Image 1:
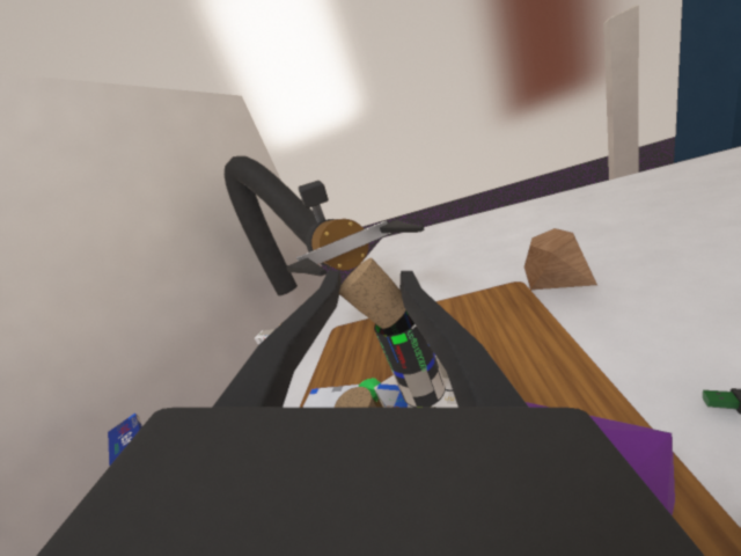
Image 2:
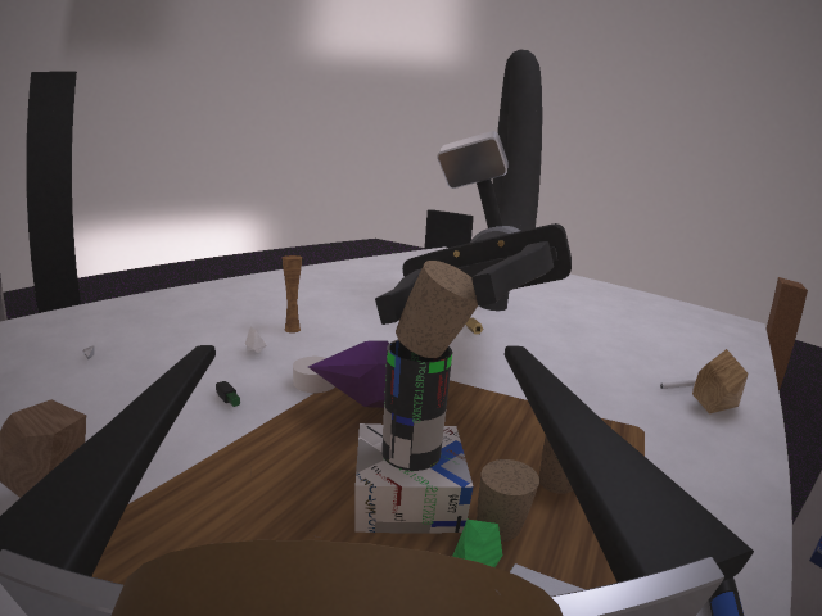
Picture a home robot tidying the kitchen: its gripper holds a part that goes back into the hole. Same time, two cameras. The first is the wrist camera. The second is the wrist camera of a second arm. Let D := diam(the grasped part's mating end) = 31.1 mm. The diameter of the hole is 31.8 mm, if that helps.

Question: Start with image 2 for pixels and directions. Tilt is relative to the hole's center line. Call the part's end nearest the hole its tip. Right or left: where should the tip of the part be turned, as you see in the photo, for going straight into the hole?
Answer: right

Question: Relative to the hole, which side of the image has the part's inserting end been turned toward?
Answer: Left

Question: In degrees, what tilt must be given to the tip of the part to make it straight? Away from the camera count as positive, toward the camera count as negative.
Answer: -11°
